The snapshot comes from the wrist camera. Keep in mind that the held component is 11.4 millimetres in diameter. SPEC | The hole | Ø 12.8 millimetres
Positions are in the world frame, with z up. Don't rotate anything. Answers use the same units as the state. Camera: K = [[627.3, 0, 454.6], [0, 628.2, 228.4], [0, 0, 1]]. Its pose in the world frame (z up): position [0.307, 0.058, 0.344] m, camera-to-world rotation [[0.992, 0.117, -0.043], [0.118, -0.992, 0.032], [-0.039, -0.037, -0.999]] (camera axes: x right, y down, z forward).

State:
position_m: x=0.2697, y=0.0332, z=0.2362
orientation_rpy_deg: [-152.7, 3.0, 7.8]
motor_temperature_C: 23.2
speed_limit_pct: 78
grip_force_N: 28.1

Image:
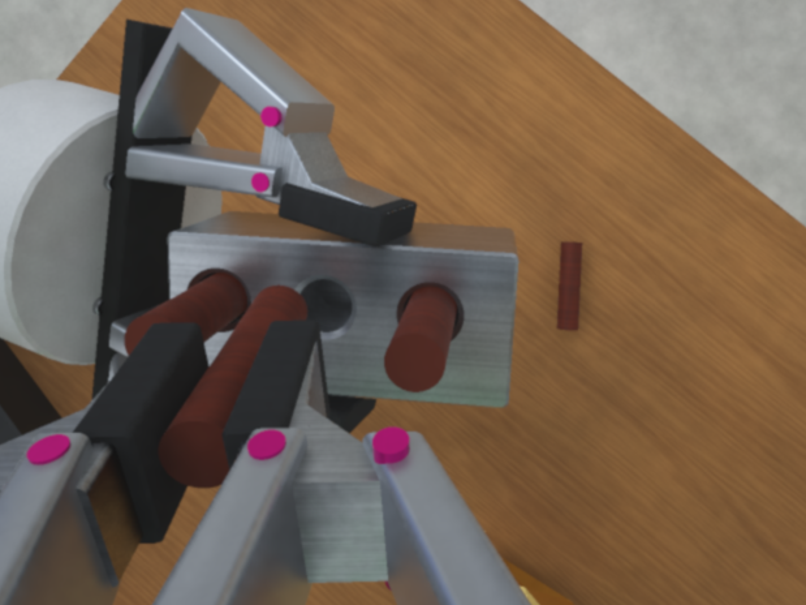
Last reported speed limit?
78%
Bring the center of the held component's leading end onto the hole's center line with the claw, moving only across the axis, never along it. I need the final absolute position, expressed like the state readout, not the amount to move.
x=0.2759, y=0.0309, z=0.2357
